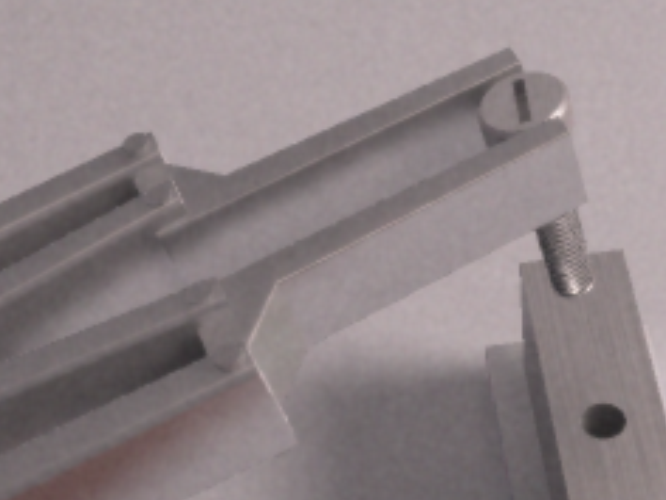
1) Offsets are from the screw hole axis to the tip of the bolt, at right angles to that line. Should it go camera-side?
Yes.
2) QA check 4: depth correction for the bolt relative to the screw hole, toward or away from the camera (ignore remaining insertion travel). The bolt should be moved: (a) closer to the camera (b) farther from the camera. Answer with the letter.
a
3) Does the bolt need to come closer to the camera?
Yes.
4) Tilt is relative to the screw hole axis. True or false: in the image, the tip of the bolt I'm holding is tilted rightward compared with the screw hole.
True
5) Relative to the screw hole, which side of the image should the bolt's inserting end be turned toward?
Left
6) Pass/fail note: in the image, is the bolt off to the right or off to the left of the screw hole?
Off to the left
